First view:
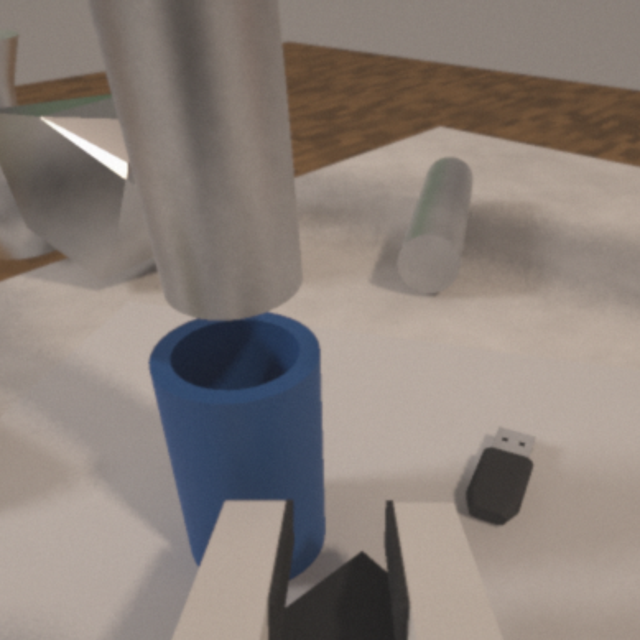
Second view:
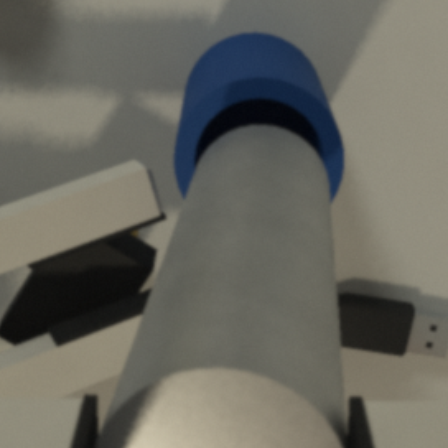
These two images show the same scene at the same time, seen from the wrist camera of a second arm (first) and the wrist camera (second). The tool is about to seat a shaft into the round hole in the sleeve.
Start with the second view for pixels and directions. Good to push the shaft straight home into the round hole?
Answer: No. Tilt the shaft's rear end 4° right, pivoting on its tip. Move the shaft 1.6 mm towards the camera. Then push it straight in.
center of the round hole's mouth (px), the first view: [235, 352]
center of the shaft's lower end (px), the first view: [233, 281]
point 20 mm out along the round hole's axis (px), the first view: [225, 269]
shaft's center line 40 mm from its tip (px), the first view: [196, 65]
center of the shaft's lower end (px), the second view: [260, 192]
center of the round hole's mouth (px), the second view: [259, 161]
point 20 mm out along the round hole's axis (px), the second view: [261, 188]
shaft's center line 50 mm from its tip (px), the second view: [248, 276]
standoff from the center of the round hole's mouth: 17.5 mm
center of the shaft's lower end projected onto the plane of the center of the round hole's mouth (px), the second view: [258, 168]
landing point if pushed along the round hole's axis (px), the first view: [242, 353]
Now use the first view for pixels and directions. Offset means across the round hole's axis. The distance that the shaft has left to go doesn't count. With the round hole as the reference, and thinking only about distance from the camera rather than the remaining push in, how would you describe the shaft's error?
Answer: Closer to the camera than the target
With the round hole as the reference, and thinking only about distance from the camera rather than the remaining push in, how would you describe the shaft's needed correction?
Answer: Further from the camera
